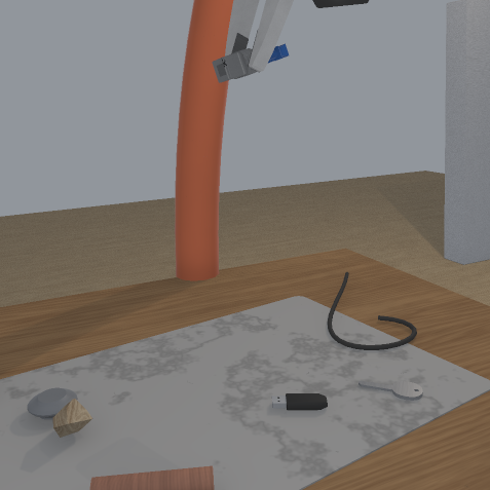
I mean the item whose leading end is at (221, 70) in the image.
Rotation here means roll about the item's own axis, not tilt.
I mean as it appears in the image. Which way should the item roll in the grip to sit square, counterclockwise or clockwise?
Clockwise
